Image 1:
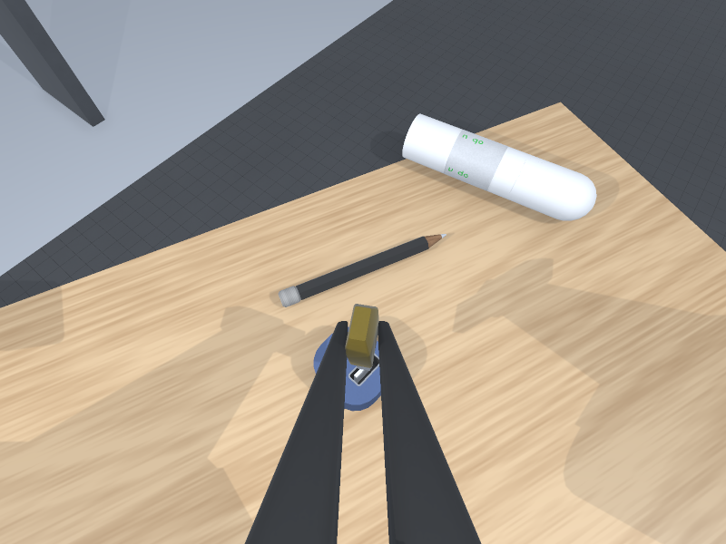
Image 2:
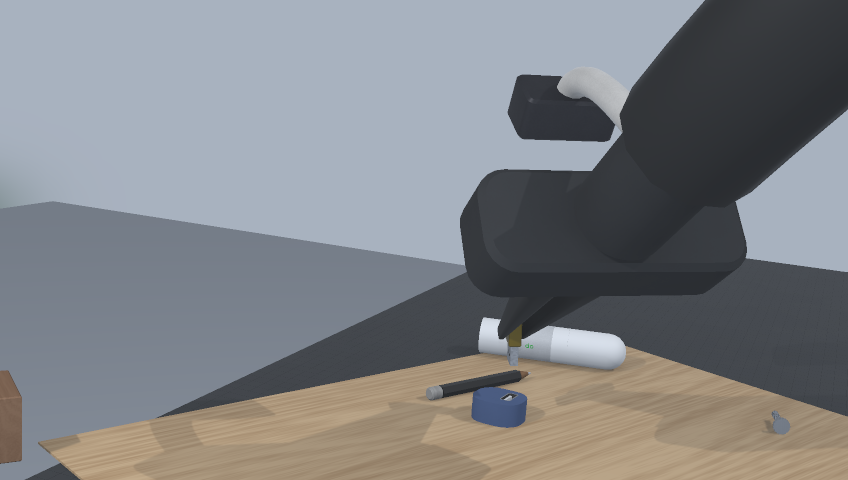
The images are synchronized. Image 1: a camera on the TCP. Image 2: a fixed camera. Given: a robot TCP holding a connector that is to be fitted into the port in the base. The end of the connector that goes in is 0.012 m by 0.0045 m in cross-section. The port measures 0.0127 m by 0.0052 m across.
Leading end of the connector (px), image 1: (366, 352)
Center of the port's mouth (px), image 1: (365, 368)
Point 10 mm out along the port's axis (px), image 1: (366, 361)
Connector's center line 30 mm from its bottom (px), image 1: (361, 327)
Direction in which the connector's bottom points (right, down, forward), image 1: [0.06, 0.42, 0.90]
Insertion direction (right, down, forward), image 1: [-0.02, 0.49, 0.87]
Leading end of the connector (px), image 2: (512, 362)
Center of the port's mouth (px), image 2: (509, 397)
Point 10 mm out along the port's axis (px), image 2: (510, 380)
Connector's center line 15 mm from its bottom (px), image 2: (513, 337)
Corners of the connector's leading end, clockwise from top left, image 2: (506, 358), (514, 358), (517, 366), (510, 366)
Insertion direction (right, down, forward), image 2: [-0.07, 0.98, 0.18]
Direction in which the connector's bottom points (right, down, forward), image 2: [-0.02, 0.96, 0.27]
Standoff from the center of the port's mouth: 20.7 mm
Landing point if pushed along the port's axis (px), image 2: (509, 397)
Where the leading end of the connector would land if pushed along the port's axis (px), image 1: (365, 368)
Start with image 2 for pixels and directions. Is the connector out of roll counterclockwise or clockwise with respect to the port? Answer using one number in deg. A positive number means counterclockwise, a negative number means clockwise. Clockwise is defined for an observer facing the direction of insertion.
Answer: 32
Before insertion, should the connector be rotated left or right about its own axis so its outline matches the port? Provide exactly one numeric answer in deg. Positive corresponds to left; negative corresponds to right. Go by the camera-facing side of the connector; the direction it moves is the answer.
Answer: 32
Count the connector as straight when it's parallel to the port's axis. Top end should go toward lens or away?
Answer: away
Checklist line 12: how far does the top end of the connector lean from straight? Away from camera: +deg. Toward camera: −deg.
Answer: -6°
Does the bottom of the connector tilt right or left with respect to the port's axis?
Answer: Right
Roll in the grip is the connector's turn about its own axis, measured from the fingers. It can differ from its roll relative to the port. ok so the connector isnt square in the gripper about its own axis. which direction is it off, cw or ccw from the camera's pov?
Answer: cw
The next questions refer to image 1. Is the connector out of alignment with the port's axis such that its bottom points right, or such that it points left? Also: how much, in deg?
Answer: Right, 4 degrees
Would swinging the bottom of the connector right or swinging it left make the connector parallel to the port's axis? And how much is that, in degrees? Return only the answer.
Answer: Left, 4 degrees
